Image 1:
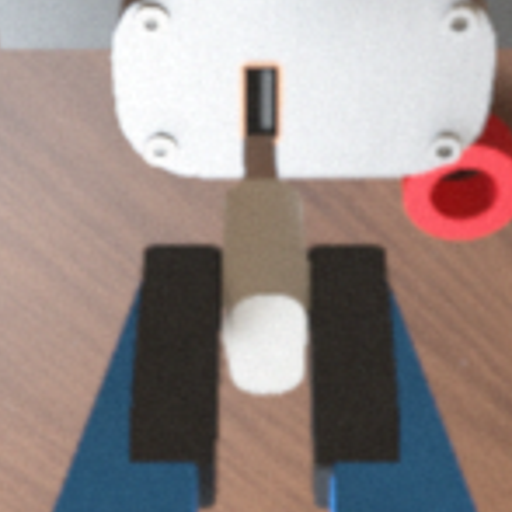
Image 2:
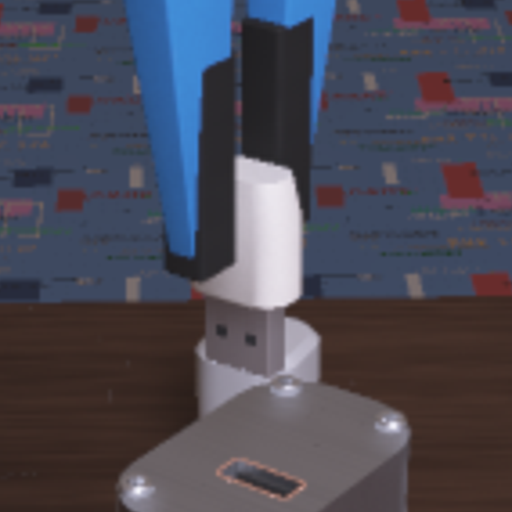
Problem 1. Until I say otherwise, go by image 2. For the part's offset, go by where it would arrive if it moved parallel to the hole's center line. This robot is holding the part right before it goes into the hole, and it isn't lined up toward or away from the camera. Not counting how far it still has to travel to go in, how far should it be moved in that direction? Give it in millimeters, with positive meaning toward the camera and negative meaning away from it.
+1.6 mm
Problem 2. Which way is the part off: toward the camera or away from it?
Away from the camera, 1.6 mm.
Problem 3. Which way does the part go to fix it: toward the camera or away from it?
Toward the camera, 1.6 mm.
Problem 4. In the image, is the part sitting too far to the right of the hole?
No
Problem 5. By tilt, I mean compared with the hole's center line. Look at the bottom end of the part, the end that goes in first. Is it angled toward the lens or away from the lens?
toward
